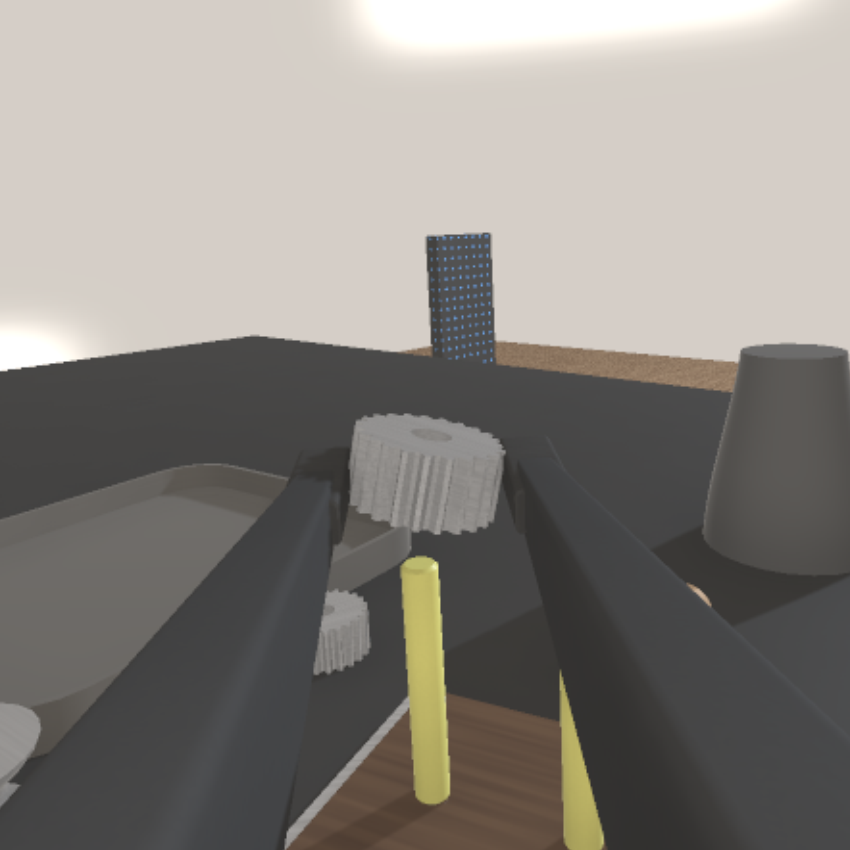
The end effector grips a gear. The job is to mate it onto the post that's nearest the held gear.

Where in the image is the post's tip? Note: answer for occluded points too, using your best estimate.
x=419, y=562
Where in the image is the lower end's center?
x=419, y=503
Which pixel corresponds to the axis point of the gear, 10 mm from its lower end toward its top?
x=428, y=454
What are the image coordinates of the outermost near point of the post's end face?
x=419, y=569
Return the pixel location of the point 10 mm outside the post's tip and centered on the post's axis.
x=416, y=516
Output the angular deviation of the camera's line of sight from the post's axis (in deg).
66
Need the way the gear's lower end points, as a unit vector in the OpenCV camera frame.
[-0.17, 0.97, 0.17]
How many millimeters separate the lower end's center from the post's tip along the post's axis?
14.4 mm
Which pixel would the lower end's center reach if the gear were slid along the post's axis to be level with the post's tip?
x=423, y=572
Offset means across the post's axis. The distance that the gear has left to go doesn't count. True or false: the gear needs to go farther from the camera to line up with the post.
True
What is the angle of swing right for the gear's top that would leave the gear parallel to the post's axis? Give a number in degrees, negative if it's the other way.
-12
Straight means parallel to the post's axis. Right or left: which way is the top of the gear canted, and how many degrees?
Right, 12 degrees
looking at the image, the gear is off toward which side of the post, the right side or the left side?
the right side
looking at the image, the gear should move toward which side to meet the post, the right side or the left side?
the left side
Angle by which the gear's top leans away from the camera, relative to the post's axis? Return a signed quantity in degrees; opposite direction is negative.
-1
